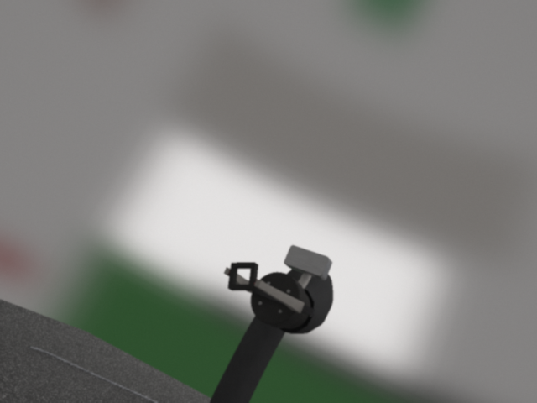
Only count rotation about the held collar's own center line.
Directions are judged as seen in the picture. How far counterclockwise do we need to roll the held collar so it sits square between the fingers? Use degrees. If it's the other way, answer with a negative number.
-19.2
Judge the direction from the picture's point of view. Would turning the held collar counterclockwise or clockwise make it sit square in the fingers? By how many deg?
19.2 degrees clockwise
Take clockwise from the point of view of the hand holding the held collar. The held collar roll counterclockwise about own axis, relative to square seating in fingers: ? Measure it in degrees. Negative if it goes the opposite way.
-19.2
